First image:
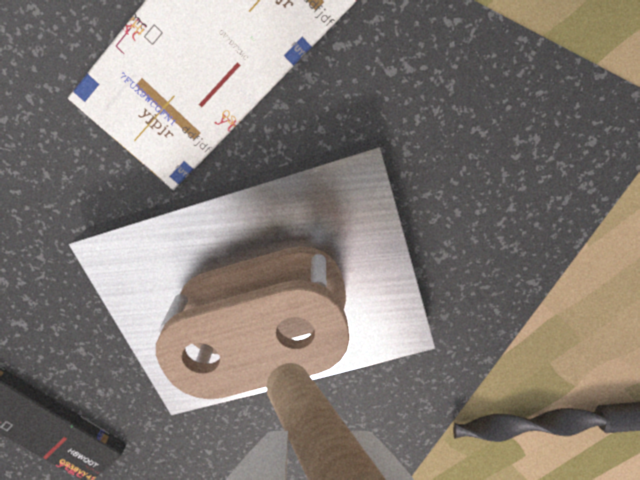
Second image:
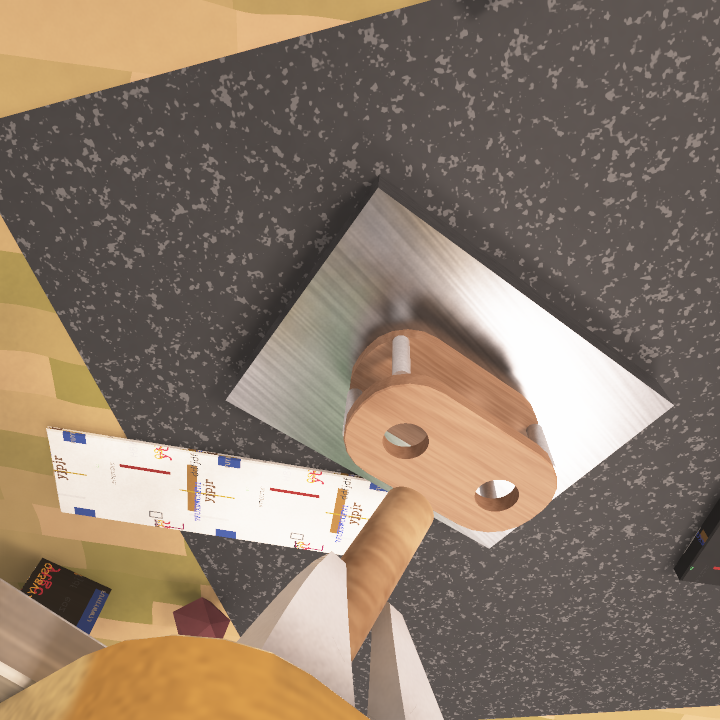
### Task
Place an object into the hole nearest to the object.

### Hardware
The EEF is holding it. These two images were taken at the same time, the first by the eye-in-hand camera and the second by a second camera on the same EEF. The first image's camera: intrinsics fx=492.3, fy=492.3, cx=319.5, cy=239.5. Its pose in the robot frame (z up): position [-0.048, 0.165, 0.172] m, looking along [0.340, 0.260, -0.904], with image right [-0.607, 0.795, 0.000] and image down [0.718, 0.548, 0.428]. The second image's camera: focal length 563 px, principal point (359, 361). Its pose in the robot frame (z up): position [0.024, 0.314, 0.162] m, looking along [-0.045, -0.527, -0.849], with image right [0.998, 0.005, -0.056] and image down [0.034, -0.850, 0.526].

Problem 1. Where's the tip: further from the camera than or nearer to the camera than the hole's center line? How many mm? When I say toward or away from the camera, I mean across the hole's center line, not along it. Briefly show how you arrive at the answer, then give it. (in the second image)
The second image: tip at (409, 508), hole at (405, 441)
The first image: tip at (288, 384), hole at (295, 333)
Let g be the gap along the axis, d the offset away from the second image's camera, and s the offset to the right in the second image
s ≈ 0.5 mm
In the second image it looks 15.6 mm out along the axis: 0.64 g + 0.77 d = 15.6
In the first image it looks 13.9 mm out along the axis: 0.59 g - 0.39 d + 0.71 s = 13.9
Solving: g = 23.5 mm, d = 0.8 mm
So: 0.8 mm further

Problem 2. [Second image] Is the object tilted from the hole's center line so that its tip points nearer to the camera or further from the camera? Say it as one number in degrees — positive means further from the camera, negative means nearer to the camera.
5

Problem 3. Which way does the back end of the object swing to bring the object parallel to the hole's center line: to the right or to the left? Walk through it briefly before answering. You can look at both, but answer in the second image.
Tip at (409, 508)
20 mm back along its center line: (370, 568)
If it were straight, that would be at (411, 581)
The difference has a component of 40.4 px to the left
At about 4.87 px/mm, that's 40.4 / 4.87 = 8.3 mm
Its back end leans asin(8.3 / 20) = 25° that way, so its tip points to the right
So: right

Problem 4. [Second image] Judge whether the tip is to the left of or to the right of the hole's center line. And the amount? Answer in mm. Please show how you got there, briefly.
Tip at (409, 508), hole at (405, 441)
Gap along the axis ≈ 23.4 mm
Pushed straight in, it lands at (407, 443)
Its miss has a component of 1.9 px to the right
Scale that way ≈ 3.72 px/mm
Offset = 1.9 / 3.72 = 0.5 mm
So: 0.5 mm right
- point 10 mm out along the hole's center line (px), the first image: (293, 353)
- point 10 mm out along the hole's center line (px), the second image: (406, 466)
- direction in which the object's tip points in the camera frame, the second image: [0.47, -0.42, 0.78]
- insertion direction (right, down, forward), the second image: [0.06, -0.53, 0.85]
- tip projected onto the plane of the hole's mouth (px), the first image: (292, 333)
